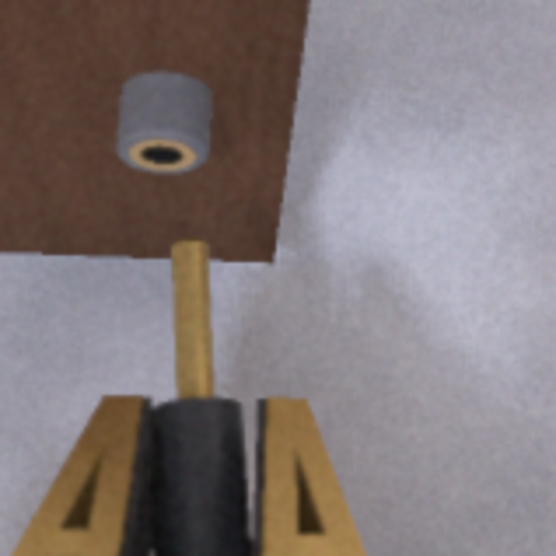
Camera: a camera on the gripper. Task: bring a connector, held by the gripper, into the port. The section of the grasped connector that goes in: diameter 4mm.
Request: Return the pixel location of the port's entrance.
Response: (162,155)
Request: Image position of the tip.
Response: (189,242)
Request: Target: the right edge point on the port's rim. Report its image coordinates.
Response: (183,156)
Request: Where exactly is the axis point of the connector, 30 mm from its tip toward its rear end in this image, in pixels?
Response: (201,536)
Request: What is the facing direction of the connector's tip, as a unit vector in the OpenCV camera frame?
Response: [-0.08, -0.85, 0.52]
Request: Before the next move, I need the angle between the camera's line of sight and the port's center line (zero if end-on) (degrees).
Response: 64°
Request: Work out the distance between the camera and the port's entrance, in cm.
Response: 14.2 cm
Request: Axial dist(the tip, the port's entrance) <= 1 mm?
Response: no
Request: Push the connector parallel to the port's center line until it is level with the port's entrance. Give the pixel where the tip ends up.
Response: (194,166)
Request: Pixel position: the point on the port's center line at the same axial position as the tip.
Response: (156,232)
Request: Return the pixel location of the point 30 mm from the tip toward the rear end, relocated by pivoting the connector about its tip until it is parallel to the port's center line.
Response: (171,537)
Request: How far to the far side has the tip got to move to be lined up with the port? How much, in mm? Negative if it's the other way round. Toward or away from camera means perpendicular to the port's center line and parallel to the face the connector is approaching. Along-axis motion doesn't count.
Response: -2
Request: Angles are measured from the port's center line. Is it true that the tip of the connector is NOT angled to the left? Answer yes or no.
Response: no
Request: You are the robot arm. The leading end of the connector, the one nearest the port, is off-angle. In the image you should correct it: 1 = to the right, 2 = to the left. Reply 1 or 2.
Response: 1
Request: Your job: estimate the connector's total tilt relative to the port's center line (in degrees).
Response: 5°
